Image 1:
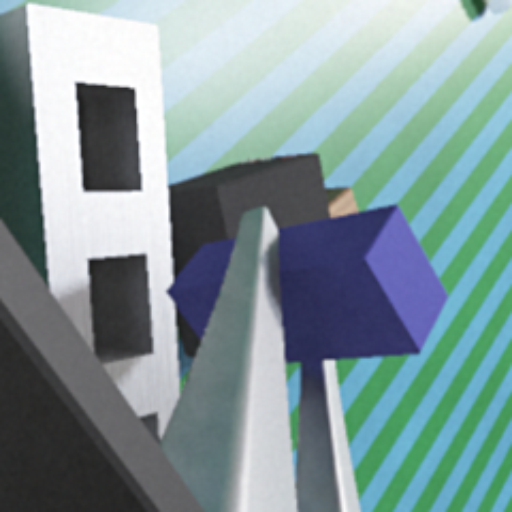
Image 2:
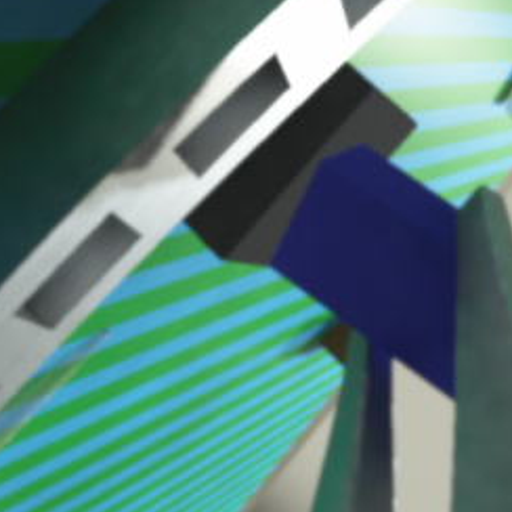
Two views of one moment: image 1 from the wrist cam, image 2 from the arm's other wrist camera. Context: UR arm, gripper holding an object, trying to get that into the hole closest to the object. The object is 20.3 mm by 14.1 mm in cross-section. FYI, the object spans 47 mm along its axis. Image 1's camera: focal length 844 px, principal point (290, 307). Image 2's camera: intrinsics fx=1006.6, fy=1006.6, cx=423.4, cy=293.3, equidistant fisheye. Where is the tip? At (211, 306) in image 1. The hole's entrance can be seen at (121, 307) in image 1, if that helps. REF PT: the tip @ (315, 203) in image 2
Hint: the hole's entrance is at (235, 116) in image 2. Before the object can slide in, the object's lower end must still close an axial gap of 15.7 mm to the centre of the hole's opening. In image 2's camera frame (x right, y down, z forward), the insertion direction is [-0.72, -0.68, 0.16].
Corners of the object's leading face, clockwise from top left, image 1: (202, 244), (255, 320), (221, 368), (163, 291)
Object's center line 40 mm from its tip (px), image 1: (374, 283)
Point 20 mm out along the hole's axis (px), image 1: (189, 312)
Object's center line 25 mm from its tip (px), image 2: (444, 294)
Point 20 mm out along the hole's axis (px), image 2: (326, 202)
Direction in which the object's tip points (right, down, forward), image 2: [-0.80, -0.57, 0.15]
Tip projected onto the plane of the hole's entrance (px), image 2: (248, 139)
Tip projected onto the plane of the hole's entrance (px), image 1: (159, 303)
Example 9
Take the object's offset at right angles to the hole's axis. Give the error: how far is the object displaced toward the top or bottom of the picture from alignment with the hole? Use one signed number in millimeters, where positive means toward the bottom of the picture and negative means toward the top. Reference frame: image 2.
+1.2 mm
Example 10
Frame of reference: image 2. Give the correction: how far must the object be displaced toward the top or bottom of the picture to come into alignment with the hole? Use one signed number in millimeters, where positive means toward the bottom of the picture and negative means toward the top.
-1.2 mm
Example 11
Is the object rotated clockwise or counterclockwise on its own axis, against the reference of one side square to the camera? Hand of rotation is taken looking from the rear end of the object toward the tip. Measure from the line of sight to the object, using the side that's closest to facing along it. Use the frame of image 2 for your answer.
Counterclockwise
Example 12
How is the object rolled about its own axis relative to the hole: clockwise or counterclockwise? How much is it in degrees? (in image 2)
Counterclockwise, 35°
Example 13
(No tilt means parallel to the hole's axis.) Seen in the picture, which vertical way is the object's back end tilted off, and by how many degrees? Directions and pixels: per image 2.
Up, 8°
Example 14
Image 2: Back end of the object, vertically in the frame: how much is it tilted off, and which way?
8°, up
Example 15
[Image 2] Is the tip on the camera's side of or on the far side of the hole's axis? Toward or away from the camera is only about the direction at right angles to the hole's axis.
Far side
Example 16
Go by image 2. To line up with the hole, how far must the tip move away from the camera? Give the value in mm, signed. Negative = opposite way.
-9.9
